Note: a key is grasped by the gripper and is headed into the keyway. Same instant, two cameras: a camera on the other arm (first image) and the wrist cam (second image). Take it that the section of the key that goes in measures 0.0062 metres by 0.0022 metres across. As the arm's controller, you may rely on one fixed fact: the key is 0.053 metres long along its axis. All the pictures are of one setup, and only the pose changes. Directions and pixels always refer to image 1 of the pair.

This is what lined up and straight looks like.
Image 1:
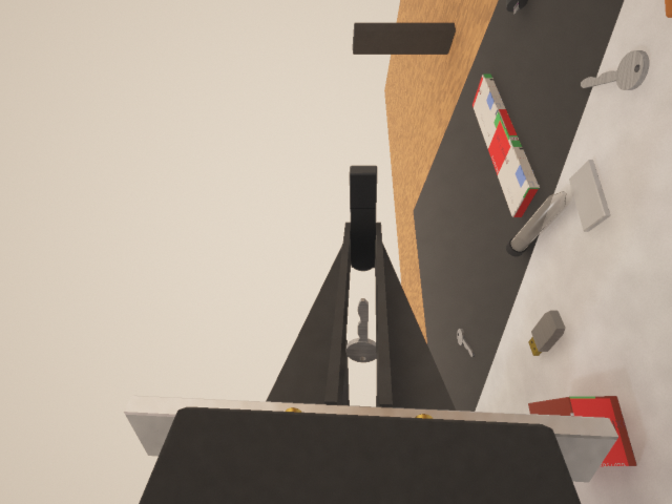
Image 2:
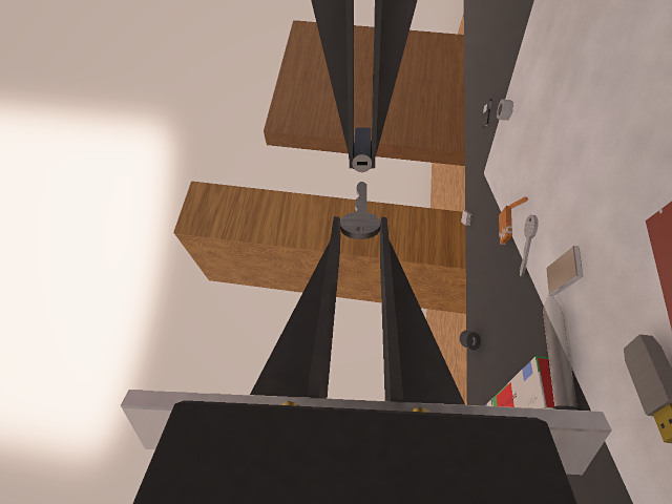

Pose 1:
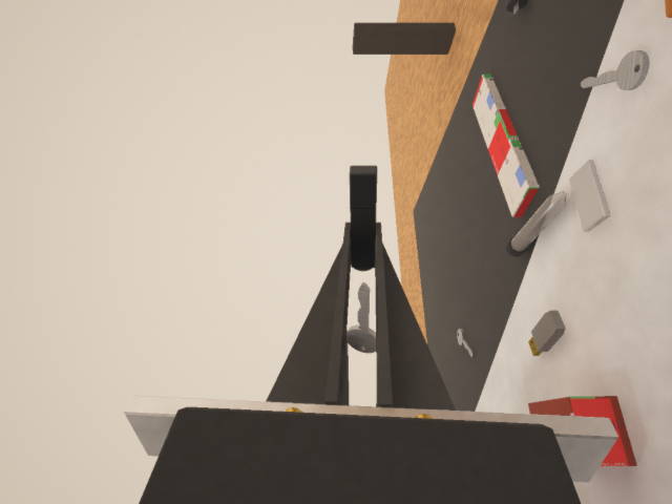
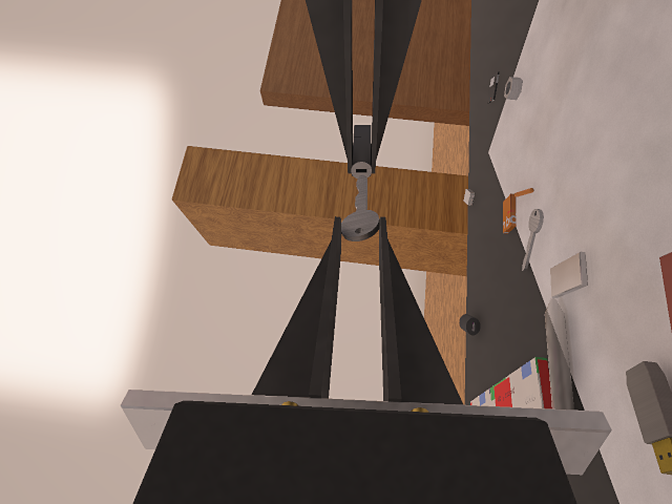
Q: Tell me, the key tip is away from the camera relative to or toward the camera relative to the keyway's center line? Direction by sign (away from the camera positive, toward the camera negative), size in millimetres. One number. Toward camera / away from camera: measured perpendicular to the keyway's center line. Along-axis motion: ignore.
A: -3.2
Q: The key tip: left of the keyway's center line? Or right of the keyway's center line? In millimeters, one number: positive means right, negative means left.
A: 0.4
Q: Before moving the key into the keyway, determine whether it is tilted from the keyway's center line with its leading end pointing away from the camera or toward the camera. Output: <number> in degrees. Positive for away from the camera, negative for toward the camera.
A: 0
